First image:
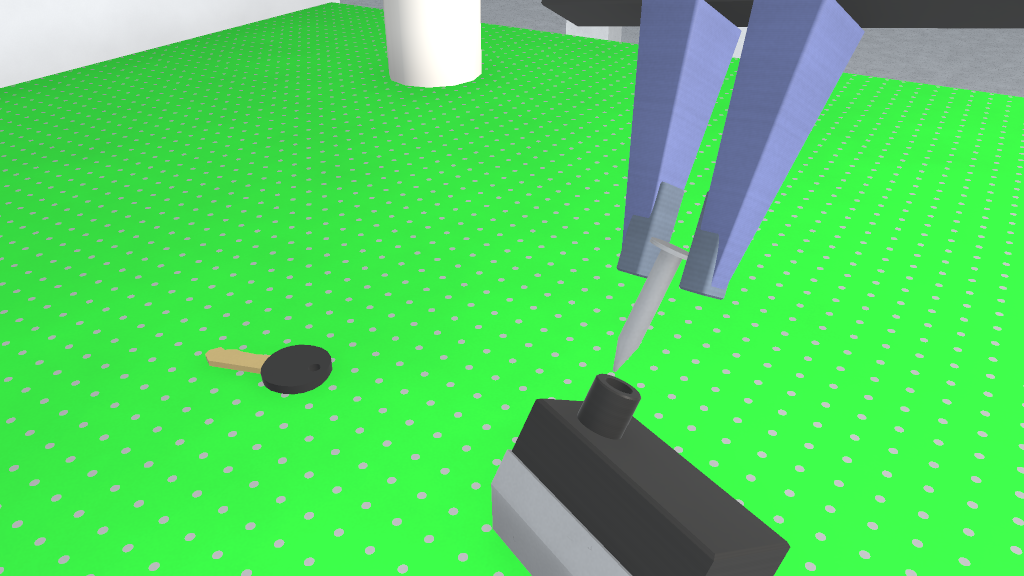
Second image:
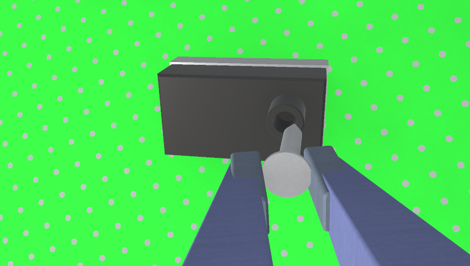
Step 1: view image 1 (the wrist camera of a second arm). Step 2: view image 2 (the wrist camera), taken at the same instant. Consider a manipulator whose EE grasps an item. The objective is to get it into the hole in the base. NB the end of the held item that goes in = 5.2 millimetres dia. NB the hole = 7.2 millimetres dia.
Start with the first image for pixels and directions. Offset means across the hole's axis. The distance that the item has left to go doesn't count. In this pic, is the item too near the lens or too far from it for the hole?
Too far
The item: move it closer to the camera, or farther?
Closer
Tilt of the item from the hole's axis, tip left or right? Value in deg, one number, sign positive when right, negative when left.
0.0
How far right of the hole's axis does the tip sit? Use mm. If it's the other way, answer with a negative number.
-2.5
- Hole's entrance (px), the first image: [619, 385]
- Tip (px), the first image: [614, 371]
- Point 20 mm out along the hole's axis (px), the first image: [656, 310]
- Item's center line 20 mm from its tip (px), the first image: [651, 296]
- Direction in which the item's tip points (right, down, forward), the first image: [-0.39, 0.89, 0.23]
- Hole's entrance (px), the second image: [284, 122]
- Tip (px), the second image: [294, 124]
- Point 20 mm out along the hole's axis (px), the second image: [278, 149]
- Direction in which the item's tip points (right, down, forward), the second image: [0.19, -0.37, 0.91]
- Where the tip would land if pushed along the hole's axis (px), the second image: [294, 122]
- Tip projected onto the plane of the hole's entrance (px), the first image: [610, 379]
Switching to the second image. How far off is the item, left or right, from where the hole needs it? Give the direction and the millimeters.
2.9 mm right
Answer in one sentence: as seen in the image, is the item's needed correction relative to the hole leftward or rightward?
Its needed correction is leftward.
